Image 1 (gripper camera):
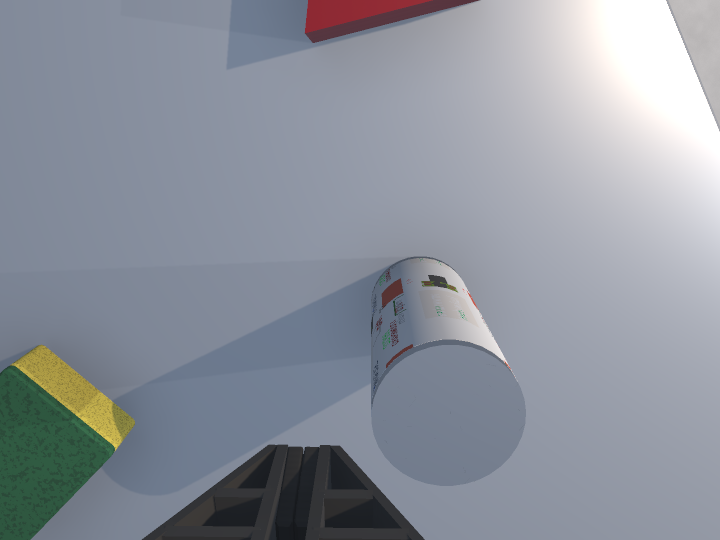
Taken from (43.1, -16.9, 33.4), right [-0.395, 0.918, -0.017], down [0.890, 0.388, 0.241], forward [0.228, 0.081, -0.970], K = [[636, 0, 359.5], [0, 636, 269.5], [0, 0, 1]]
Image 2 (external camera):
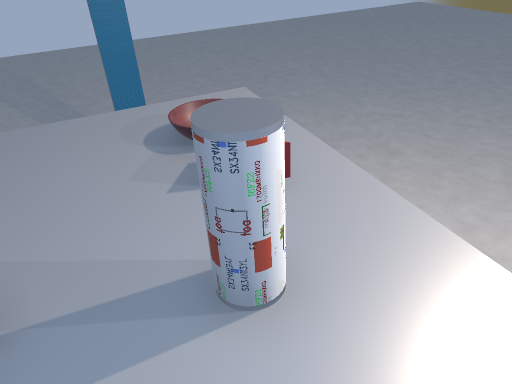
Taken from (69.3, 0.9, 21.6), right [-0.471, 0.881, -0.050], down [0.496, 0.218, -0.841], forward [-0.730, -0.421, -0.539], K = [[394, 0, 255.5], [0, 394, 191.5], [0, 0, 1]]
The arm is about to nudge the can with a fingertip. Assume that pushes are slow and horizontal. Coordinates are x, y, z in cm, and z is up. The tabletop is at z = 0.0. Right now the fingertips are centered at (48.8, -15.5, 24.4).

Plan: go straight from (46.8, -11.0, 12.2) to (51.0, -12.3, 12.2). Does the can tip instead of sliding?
Yes.
